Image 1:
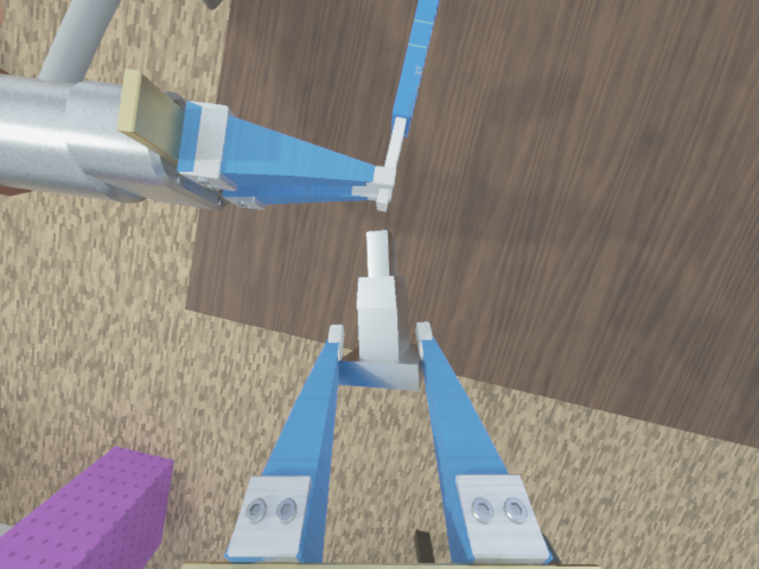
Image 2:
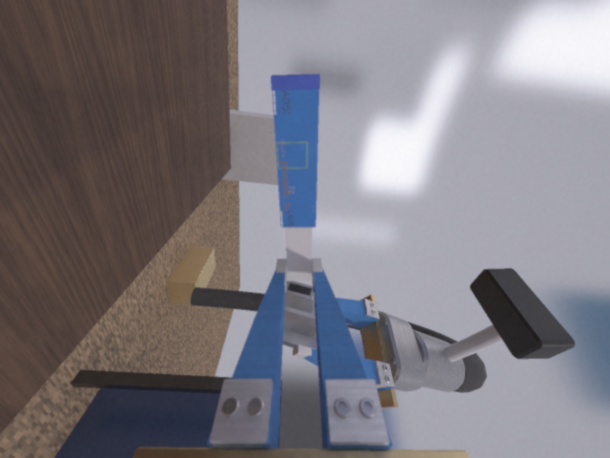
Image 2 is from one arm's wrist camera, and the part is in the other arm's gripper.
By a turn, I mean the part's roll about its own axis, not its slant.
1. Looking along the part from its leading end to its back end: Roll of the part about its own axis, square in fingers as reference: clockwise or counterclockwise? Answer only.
Clockwise

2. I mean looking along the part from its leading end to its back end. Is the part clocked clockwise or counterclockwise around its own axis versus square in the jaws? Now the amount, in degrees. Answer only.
Clockwise, 15°
